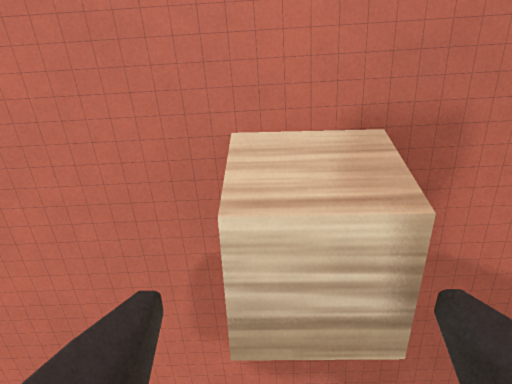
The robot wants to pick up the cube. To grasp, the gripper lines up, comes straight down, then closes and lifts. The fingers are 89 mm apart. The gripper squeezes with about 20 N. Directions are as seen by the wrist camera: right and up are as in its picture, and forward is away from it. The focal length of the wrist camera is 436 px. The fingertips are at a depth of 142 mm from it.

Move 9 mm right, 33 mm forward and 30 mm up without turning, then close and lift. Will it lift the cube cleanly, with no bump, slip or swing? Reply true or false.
true
